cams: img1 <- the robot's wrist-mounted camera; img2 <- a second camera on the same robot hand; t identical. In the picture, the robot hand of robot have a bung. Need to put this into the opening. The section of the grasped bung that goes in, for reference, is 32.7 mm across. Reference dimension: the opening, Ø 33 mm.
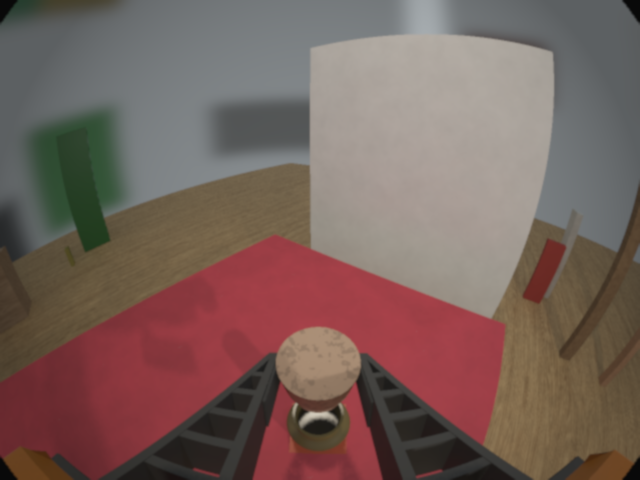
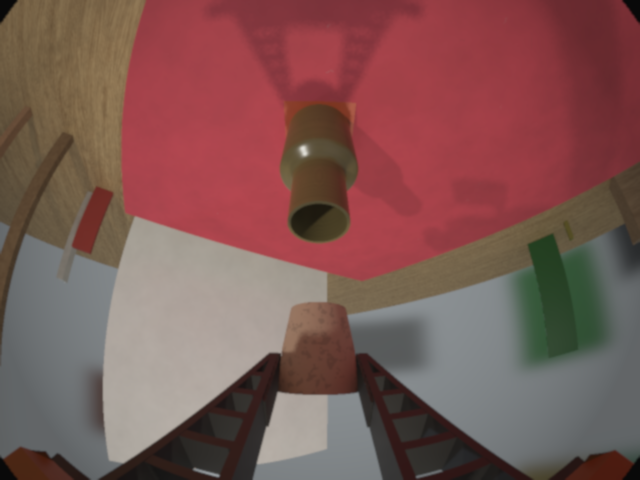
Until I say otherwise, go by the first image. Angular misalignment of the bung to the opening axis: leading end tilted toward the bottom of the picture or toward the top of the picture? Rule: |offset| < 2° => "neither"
Down
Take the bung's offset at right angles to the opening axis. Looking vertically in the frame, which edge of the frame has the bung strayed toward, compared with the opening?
The top edge
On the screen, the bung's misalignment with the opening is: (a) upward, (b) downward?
(a) upward
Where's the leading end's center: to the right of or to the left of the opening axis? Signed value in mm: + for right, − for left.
0
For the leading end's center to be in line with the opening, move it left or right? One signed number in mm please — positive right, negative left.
0
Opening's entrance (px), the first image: [318, 413]
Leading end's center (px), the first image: [318, 390]
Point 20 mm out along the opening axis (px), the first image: [318, 409]
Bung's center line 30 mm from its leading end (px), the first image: [318, 369]
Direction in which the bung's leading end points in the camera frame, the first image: [-0.01, 0.82, 0.58]
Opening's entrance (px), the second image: [318, 224]
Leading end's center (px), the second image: [318, 310]
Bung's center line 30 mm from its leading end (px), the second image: [318, 373]
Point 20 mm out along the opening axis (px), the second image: [318, 253]
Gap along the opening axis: 50 mm
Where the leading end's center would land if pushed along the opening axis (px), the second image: [318, 230]
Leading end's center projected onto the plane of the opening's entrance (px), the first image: [318, 407]
